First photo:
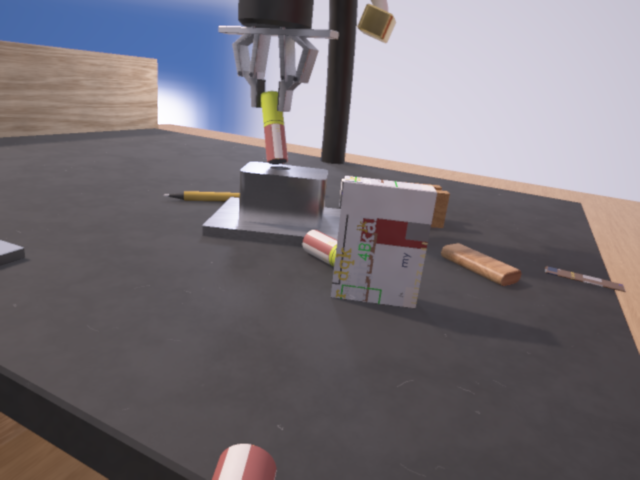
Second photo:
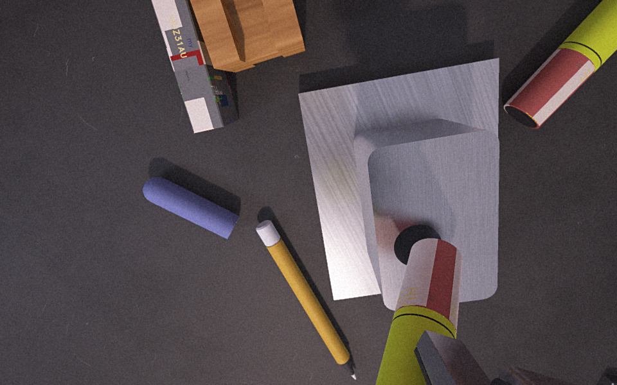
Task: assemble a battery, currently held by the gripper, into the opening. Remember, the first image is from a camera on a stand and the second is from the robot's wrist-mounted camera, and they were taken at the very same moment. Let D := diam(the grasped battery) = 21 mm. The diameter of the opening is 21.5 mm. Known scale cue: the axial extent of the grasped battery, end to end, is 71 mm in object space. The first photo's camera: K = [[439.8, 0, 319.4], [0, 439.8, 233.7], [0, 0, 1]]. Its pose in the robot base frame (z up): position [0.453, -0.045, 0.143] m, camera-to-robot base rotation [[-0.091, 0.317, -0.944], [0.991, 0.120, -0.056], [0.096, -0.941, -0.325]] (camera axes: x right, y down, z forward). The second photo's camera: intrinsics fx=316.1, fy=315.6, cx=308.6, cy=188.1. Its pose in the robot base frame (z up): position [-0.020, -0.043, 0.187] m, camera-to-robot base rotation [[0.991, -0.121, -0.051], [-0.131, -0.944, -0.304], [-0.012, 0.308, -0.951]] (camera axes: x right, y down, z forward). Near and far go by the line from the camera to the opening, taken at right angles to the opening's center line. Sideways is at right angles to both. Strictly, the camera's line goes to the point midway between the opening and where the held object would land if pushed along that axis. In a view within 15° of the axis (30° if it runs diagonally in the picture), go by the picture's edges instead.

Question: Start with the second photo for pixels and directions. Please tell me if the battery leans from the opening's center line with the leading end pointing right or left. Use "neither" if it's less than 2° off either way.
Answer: Right
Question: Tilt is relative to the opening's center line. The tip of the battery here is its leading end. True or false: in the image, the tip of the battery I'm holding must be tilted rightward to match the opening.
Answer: False
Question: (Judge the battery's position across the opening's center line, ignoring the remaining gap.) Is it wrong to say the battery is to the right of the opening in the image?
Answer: No
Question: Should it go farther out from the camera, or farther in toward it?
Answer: Farther in toward the camera, 4.3 mm.
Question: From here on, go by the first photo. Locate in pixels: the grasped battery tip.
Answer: x=277, y=161
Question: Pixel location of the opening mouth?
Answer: x=280, y=167
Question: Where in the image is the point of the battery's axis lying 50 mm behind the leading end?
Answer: x=272, y=114
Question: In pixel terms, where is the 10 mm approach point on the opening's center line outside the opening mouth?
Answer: x=280, y=158
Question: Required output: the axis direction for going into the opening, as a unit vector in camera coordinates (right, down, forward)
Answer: [-0.10, 0.94, 0.32]
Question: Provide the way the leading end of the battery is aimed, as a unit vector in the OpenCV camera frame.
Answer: [0.11, 0.98, -0.15]
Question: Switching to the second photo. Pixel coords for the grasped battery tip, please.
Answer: x=435, y=256
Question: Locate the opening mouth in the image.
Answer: x=417, y=246
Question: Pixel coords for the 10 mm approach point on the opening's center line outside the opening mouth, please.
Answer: x=425, y=257
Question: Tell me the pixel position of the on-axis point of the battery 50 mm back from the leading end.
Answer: x=416, y=365
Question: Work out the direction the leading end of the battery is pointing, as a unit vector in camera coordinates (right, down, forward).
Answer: [0.41, -0.54, 0.73]
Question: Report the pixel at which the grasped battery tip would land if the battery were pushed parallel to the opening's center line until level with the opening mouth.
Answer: x=430, y=248
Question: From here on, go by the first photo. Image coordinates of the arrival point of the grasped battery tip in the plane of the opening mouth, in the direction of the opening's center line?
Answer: x=277, y=168
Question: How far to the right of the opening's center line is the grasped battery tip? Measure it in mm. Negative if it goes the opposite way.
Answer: -2.8
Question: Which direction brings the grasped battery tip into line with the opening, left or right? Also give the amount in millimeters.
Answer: Right, 2.8 mm
